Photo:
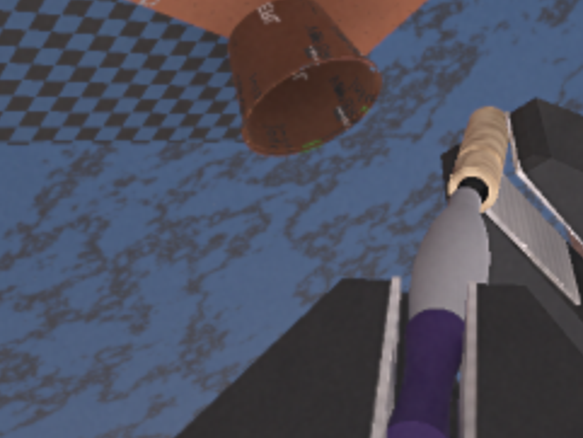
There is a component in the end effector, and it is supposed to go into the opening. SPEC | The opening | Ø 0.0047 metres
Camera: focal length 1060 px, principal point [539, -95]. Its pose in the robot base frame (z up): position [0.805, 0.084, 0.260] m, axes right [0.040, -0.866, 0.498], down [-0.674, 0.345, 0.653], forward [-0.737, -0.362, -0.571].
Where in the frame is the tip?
[465, 201]
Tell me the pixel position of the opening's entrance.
[472, 191]
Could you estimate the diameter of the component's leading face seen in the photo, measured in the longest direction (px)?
32 px
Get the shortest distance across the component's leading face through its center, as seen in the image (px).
29 px
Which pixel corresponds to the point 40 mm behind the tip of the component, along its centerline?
[422, 409]
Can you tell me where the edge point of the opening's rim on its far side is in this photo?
[468, 205]
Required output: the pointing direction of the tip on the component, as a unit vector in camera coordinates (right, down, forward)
[0.03, -0.23, 0.97]
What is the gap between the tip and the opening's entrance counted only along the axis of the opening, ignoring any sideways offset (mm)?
9.4 mm
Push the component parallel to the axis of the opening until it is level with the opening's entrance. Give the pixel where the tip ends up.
[473, 169]
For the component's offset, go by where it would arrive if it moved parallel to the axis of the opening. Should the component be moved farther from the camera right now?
Yes
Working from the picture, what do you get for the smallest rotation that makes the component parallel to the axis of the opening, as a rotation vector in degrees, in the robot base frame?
[-1, 2, 0]
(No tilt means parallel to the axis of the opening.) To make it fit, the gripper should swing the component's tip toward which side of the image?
Right
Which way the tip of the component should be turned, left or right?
It should be turned to the right.
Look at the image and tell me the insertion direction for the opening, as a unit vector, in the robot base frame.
[-0.58, -0.48, -0.66]
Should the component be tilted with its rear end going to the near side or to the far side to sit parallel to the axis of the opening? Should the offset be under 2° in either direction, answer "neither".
neither
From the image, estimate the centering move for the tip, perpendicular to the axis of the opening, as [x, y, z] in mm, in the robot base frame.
[-2.7, 1.0, 1.6]
